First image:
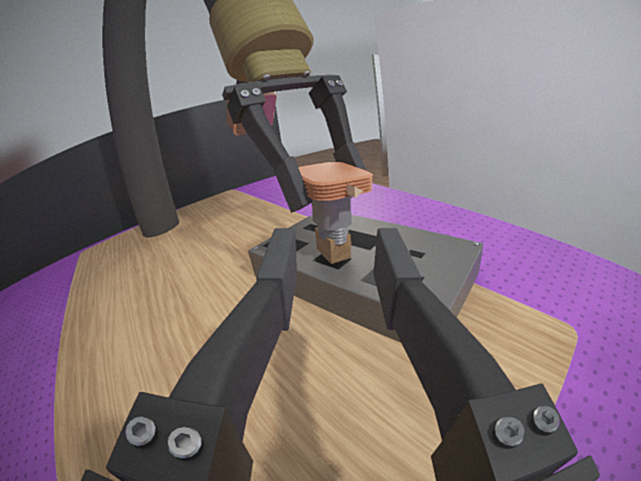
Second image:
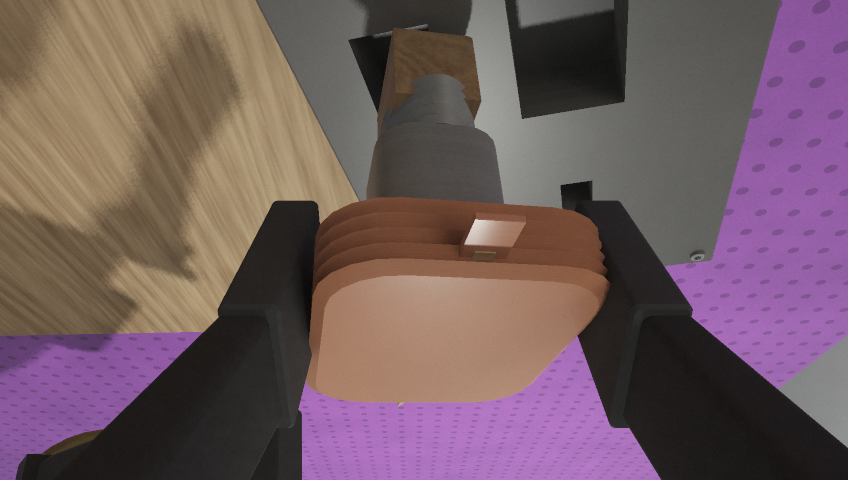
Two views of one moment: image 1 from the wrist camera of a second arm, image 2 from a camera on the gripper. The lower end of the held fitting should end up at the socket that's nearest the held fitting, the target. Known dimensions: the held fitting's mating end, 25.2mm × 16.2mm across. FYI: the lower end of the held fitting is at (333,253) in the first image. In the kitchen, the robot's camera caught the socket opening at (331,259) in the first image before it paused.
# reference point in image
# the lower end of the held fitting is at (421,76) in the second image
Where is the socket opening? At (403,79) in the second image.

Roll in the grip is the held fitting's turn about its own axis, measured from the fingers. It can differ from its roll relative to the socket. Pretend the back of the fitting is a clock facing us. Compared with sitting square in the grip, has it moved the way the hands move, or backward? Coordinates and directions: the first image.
It has moved the way the hands move, 11°.
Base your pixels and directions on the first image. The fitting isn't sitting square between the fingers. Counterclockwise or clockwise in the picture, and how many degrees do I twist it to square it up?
Counterclockwise, 11°
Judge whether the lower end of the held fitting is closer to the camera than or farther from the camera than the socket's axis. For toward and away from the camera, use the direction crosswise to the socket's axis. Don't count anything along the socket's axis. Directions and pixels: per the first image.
farther
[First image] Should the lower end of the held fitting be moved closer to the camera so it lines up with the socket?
yes
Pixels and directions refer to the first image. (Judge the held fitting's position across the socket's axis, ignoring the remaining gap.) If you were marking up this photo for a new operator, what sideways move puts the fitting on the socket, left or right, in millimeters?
Left, 2 mm
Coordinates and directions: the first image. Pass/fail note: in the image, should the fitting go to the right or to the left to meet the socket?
To the left
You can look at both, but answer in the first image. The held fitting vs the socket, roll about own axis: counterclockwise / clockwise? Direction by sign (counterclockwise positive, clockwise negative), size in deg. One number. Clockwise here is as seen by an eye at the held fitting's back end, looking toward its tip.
-24
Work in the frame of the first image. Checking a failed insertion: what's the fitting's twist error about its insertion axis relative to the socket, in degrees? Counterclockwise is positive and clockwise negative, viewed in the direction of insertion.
-24°
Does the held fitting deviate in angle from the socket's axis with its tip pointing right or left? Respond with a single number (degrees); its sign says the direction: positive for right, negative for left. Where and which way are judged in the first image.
-4
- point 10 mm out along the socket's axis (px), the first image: (330,248)
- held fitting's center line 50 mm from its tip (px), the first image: (330,190)
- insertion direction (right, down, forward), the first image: [0.12, 0.87, 0.47]
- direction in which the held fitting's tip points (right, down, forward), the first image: [0.05, 0.88, 0.47]
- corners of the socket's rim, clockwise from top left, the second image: (348,39), (427,23), (451,114), (382,126)
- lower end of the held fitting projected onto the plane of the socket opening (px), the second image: (421,69)
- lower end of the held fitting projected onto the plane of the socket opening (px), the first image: (333,256)
